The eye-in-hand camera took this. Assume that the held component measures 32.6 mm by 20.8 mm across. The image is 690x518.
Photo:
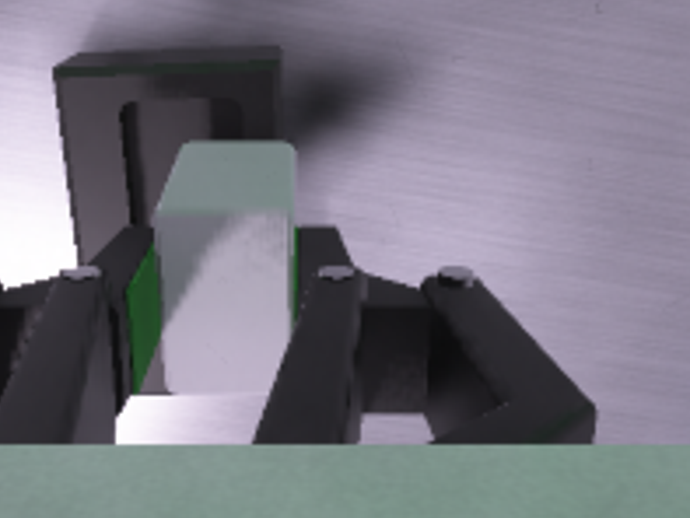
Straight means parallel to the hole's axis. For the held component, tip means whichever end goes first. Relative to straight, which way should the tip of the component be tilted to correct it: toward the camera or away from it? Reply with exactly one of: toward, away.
away

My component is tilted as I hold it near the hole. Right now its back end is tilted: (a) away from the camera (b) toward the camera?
a

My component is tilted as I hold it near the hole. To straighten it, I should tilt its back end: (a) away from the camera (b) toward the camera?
b

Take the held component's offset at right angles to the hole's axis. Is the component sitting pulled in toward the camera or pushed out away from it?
Pushed out away from the camera, 3 mm.

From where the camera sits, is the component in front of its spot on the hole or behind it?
behind

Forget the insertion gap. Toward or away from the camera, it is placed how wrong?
Too far away from the camera

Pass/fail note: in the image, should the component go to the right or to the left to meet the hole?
To the left

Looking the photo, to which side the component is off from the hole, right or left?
Right
